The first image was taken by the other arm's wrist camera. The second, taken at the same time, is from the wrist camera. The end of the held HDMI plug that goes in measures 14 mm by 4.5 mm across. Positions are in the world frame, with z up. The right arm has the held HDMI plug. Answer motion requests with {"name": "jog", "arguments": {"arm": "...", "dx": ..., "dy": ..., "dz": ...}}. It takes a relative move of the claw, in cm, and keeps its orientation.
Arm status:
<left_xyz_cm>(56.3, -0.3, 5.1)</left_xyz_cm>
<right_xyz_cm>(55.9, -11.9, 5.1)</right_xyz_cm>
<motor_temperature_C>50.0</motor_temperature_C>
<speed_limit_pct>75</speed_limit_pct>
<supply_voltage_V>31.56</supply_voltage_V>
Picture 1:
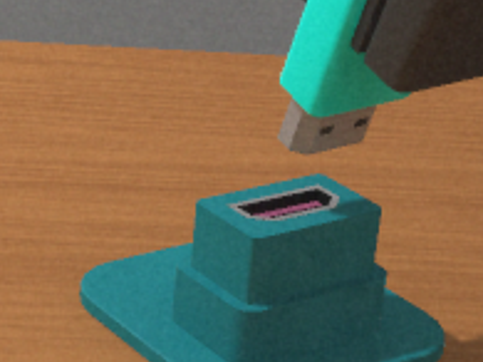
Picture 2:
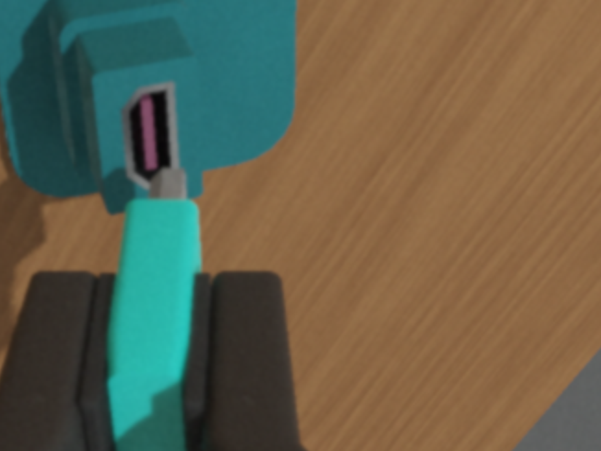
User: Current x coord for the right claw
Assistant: 55.9
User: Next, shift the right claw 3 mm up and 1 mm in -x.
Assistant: {"name": "jog", "arguments": {"arm": "right", "dx": -0.1, "dy": 0.0, "dz": 0.3}}
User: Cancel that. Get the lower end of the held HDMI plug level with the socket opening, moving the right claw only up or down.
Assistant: {"name": "jog", "arguments": {"arm": "right", "dx": 0.0, "dy": 0.0, "dz": -0.9}}
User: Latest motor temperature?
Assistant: 50.0 C
